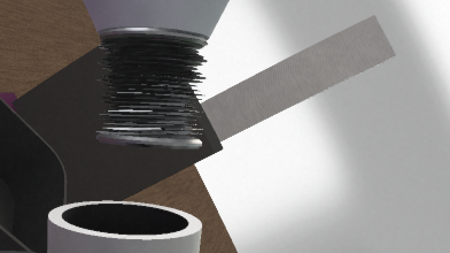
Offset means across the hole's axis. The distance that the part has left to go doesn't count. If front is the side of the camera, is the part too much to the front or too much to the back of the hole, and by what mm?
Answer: Too much to the back, 10.1 mm.

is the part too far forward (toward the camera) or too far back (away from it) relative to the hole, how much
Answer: too far back, 10.1 mm

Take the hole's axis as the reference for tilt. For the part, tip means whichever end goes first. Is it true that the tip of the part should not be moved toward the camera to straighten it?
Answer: Yes

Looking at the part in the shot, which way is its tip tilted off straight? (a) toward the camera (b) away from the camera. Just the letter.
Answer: a

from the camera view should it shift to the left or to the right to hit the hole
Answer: to the left

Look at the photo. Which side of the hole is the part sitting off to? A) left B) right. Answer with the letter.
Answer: B

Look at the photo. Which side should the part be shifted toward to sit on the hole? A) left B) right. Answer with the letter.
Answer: A
